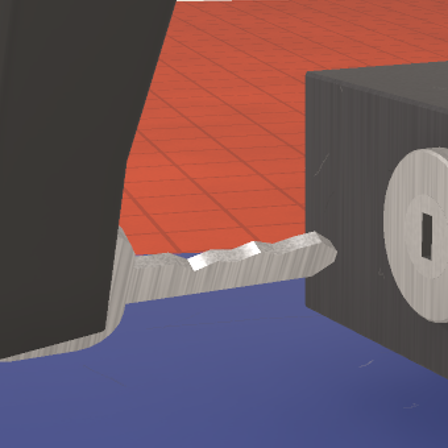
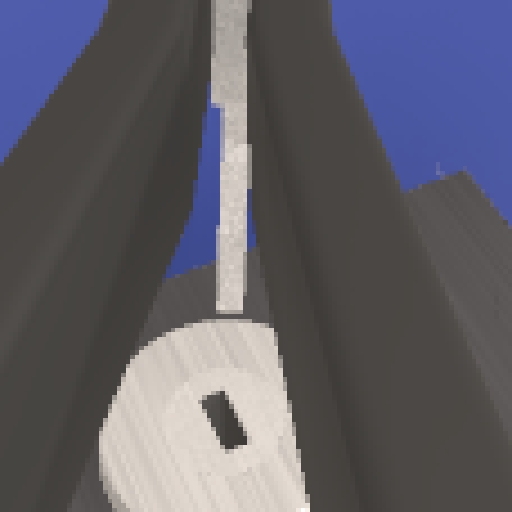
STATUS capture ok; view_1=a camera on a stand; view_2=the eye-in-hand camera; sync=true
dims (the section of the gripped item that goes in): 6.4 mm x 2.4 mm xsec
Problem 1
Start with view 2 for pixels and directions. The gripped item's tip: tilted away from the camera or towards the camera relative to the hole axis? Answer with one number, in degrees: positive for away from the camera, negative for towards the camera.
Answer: 0

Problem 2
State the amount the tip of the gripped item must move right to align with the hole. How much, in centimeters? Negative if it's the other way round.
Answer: -0.03

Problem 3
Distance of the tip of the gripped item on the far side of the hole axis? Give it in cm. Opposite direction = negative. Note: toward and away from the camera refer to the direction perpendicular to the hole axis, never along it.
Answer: 0.05

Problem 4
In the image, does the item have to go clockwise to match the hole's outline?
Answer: No.

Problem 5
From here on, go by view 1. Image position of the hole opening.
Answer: [427, 236]

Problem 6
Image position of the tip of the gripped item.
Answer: [332, 251]

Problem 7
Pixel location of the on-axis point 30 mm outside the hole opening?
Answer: [241, 262]

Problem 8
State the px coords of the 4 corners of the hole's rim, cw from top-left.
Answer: [422, 212], [432, 215], [431, 260], [421, 256]

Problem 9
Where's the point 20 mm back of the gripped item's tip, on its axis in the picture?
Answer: [202, 269]

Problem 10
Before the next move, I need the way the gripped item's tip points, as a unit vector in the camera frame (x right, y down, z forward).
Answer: [0.85, -0.09, 0.52]

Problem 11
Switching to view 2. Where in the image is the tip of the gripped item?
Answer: [230, 305]

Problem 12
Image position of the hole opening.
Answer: [224, 420]

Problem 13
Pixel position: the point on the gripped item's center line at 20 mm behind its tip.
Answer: [235, 150]

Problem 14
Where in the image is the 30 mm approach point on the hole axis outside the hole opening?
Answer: [231, 199]

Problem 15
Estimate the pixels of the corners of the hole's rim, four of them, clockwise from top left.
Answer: [199, 399], [223, 389], [250, 442], [225, 452]

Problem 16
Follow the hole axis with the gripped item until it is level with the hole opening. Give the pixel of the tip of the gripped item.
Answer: [227, 416]

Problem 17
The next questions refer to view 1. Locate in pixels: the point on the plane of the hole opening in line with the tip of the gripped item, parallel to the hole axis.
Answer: [425, 238]
